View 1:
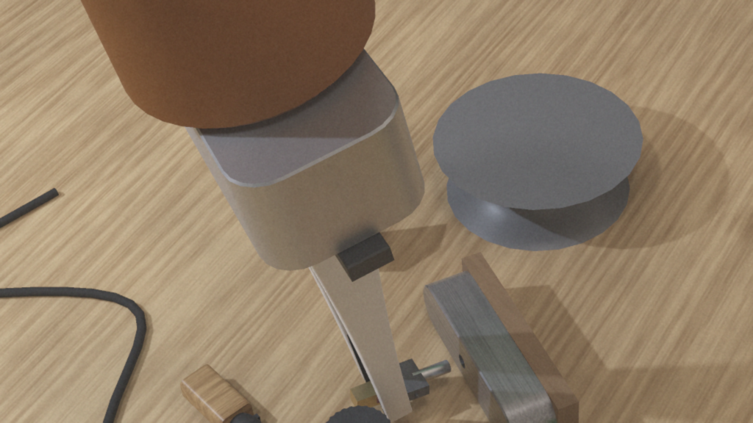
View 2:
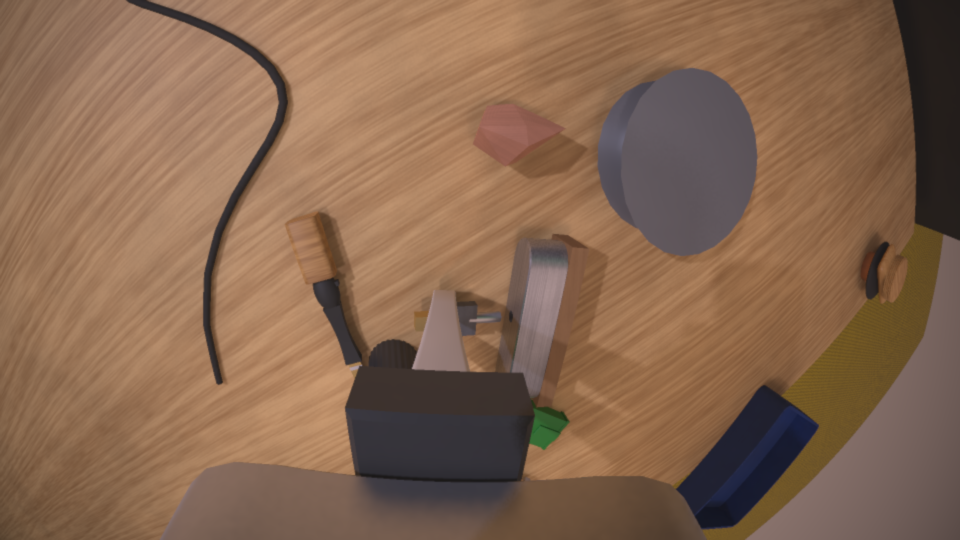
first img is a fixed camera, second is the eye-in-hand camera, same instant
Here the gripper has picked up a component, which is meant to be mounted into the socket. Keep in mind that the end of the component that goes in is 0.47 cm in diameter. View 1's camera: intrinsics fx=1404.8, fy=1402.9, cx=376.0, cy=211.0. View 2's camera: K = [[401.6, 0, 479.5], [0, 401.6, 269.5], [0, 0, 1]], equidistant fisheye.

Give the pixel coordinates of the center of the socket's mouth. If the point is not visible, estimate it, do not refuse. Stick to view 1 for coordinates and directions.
(461, 361)
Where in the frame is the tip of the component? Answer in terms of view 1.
(448, 365)
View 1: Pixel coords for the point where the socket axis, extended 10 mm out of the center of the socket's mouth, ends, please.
(435, 371)
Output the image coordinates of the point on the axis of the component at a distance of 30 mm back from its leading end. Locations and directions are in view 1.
(369, 394)
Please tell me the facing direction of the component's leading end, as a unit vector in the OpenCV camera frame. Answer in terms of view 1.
[0.91, -0.29, 0.29]
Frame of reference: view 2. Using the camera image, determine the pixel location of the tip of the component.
(499, 316)
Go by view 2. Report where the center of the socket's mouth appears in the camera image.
(510, 316)
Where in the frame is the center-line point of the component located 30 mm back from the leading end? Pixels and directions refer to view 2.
(429, 320)
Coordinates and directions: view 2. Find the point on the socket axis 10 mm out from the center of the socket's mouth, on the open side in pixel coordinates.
(488, 316)
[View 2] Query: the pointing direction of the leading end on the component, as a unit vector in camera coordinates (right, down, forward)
[0.96, -0.03, 0.29]
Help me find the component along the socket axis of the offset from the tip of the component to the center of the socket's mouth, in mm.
5.2 mm
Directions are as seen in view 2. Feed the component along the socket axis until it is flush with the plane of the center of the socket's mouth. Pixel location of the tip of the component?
(511, 316)
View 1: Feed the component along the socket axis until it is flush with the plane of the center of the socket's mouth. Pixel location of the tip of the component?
(461, 360)
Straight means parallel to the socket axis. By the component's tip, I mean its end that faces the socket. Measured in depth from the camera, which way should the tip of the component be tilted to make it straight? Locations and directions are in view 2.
Toward the camera
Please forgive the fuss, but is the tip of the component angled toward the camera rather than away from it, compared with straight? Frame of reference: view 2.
No
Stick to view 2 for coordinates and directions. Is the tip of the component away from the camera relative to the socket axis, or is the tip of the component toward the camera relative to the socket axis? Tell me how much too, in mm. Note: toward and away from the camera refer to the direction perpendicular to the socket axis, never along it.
toward, 0.2 mm
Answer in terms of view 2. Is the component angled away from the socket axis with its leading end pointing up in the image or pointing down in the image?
up
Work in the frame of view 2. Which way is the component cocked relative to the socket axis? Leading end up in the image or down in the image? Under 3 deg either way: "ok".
up
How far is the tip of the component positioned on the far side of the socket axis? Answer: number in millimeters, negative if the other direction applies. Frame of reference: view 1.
-0.2
